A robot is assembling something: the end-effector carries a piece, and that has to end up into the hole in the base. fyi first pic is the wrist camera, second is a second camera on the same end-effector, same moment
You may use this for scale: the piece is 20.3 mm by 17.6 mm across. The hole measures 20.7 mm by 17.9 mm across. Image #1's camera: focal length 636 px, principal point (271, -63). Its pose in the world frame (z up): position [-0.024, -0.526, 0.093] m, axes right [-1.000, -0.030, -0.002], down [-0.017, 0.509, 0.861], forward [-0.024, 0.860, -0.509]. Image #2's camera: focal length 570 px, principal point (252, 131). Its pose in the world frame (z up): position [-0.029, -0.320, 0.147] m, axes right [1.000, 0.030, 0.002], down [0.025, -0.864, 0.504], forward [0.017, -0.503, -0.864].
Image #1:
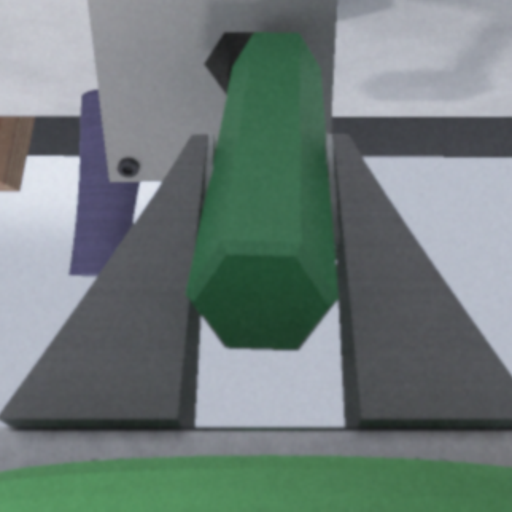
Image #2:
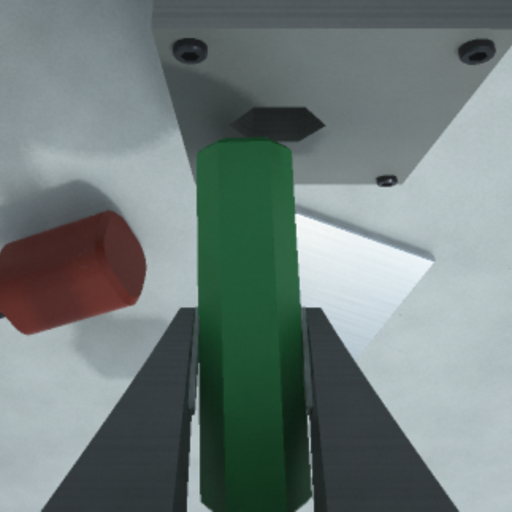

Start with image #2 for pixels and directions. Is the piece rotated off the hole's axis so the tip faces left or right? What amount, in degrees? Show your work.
Tip at (243, 147)
50 mm back along its center line: (252, 402)
If it were straight, that would be at (242, 407)
The difference has a component of 9.9 px right
At about 5.43 px/mm, that's 9.9 / 5.43 = 1.8 mm
Its back end leans asin(1.8 / 50) = 2° that way, so its tip points left
Final answer: 2° left
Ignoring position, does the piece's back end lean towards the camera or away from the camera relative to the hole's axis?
Away
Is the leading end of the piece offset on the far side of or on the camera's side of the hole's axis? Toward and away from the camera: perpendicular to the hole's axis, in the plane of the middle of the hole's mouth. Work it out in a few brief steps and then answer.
Image #2: tip at (243, 147), hole at (277, 125)
Image #1: tip at (276, 65), hole at (246, 64)
Let g be the gap along the axis, d the offset away from image #2's camera, and s the offset to the right in image #2
s ≈ -7.2 mm
In image #2 it looks 4.5 mm out along the axis: 0.91 g + 0.41 d + 0.01 s = 4.5
In image #1 it looks -0.1 mm out along the axis: 0.56 g - 0.82 d + 0.07 s = -0.1
Solving: g = 4.0 mm, d = 2.2 mm
Final answer: Far side
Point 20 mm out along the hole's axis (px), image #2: (279, 217)
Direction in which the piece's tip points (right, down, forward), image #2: [-0.04, -0.96, 0.28]
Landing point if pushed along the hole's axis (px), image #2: (243, 130)
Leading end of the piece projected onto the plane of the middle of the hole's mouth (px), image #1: (276, 55)
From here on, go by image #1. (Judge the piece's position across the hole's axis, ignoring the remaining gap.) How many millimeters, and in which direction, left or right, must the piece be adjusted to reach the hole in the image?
7.1 mm, left
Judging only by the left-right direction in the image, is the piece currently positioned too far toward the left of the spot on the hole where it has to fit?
No
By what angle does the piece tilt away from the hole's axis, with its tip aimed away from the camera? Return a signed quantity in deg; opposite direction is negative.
+7
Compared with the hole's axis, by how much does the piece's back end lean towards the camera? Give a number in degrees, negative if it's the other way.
+7
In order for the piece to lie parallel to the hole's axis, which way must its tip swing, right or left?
Left
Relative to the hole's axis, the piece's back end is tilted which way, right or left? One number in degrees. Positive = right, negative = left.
-2
